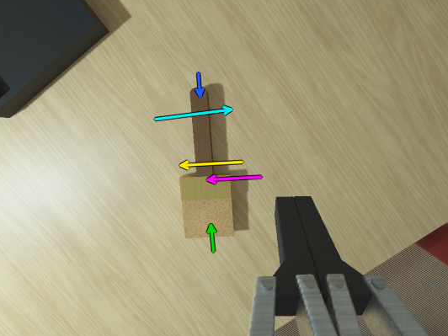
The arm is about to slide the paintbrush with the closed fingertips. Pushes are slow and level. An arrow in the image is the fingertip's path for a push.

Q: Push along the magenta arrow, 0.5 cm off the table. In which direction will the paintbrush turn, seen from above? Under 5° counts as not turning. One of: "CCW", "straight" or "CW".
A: straight
